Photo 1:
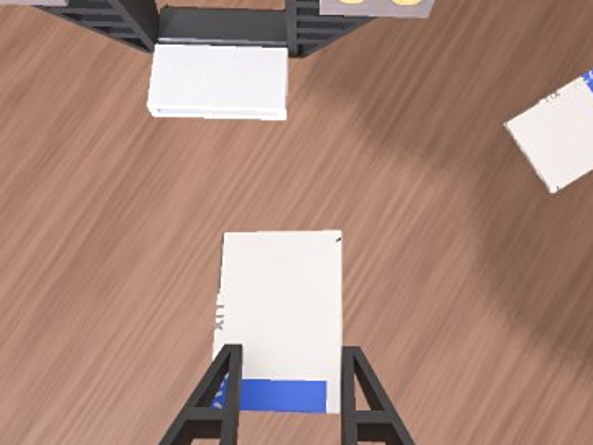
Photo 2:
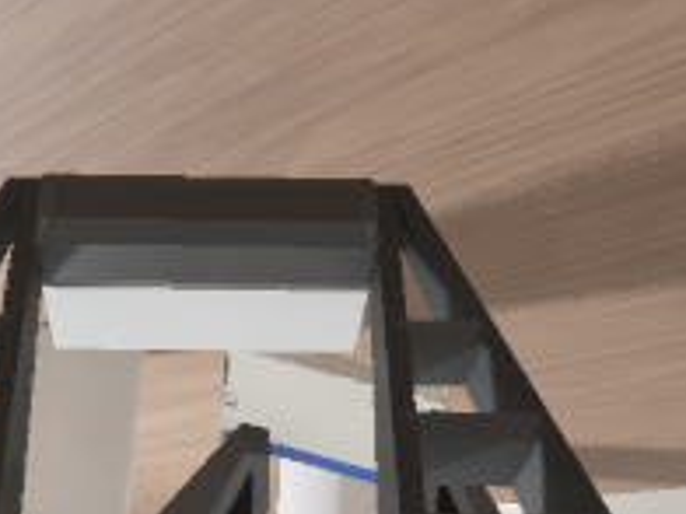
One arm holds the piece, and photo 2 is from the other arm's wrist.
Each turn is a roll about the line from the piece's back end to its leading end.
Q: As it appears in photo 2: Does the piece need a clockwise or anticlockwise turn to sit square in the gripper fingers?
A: Anticlockwise
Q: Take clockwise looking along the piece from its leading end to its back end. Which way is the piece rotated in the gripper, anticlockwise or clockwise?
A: Clockwise
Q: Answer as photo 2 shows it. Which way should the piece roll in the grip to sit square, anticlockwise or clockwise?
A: Anticlockwise
